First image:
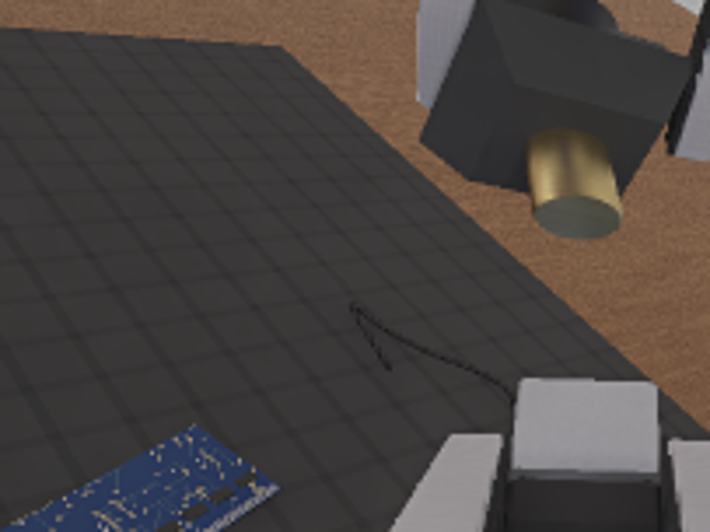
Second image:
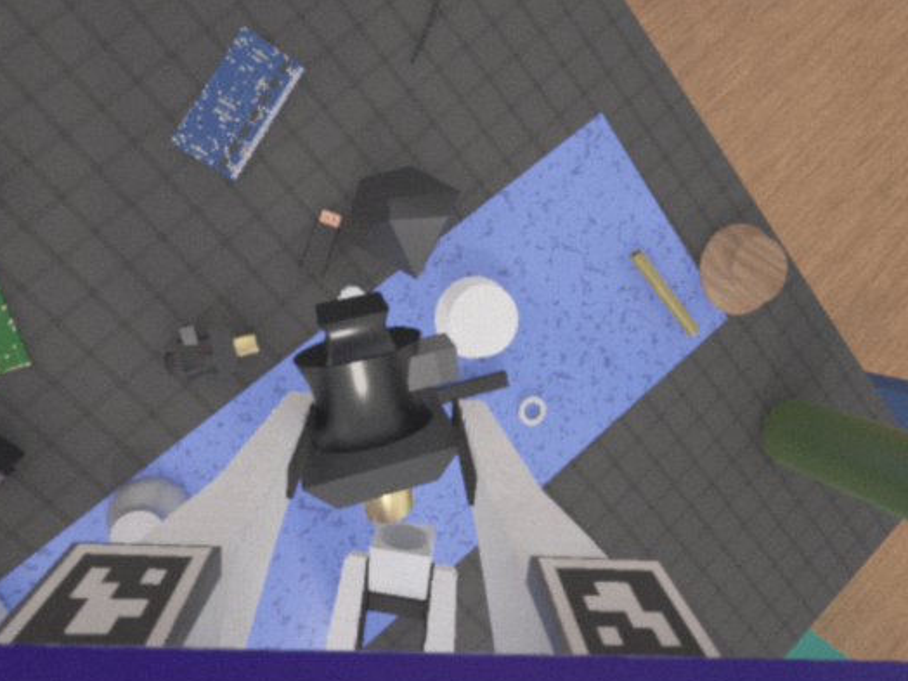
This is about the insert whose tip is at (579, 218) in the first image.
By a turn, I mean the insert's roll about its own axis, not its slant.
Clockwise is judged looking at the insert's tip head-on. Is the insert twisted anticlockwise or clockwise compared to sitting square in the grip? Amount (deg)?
13 deg clockwise
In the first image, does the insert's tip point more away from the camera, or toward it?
toward
